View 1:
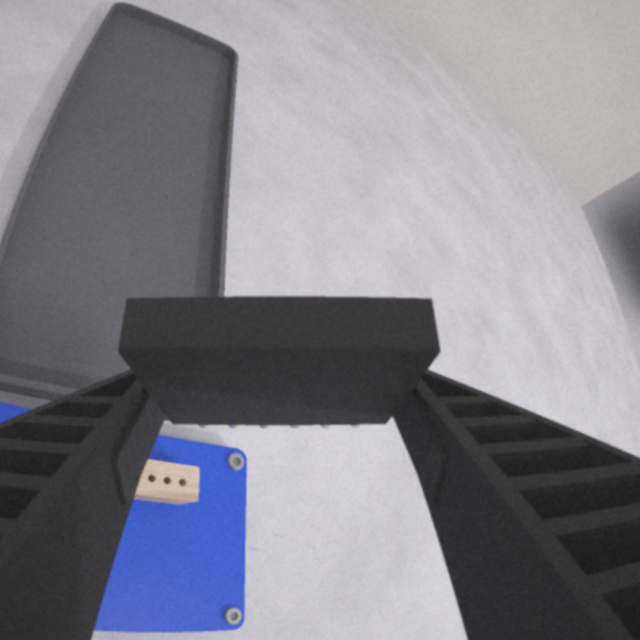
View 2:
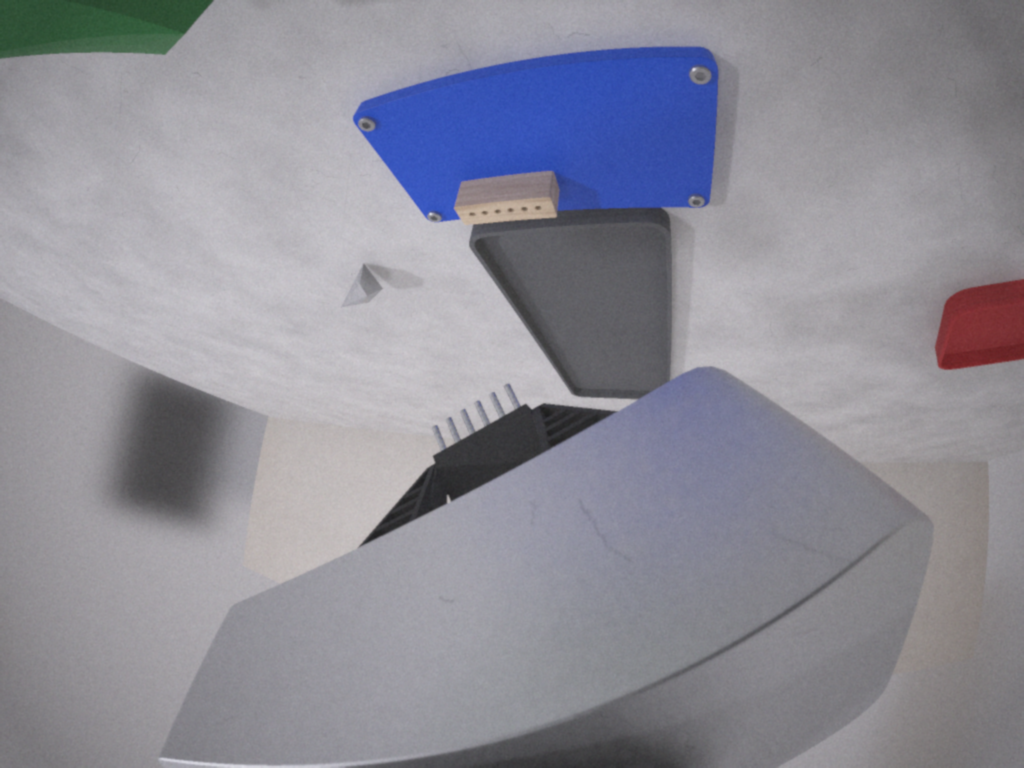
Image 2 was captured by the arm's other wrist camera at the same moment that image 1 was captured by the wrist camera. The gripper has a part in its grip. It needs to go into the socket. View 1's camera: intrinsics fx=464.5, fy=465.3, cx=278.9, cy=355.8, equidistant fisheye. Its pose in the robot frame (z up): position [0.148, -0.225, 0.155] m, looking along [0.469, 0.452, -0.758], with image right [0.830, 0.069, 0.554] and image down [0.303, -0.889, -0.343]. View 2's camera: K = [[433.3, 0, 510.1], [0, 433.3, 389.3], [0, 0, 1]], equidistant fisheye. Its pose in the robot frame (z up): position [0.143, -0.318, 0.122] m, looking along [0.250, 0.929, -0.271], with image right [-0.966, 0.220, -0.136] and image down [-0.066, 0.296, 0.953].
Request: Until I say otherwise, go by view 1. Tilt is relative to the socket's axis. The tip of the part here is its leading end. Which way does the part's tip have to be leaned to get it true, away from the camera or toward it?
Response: Toward
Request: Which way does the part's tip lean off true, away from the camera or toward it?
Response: Away
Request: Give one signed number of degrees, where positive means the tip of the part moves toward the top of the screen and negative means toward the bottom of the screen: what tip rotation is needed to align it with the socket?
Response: 14.7
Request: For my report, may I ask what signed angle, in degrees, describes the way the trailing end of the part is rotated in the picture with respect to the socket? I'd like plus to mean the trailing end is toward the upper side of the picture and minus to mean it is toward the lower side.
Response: +14.7°
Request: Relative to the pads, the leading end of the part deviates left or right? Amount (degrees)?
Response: 0.0°
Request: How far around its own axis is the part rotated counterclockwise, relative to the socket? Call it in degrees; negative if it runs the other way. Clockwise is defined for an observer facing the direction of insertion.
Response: 0.2
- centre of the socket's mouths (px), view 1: [143, 476]
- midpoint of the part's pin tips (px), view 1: [279, 423]
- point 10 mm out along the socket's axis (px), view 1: [154, 472]
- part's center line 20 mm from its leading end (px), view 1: [279, 379]
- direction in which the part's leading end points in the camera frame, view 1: [0.00, 0.41, 0.91]
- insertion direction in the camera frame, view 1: [-0.55, 0.34, 0.76]
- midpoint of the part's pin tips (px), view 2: [469, 406]
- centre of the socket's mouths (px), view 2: [504, 211]
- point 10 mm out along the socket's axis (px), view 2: [500, 232]
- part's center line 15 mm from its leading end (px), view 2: [489, 450]
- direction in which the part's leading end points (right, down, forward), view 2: [-0.41, -0.82, 0.41]
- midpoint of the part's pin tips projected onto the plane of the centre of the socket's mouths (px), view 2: [504, 211]
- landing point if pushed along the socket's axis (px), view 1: [143, 477]
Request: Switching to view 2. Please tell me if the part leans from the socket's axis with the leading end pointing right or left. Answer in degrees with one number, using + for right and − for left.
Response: -30.1
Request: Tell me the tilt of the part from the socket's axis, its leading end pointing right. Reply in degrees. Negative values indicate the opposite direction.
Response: -30.1
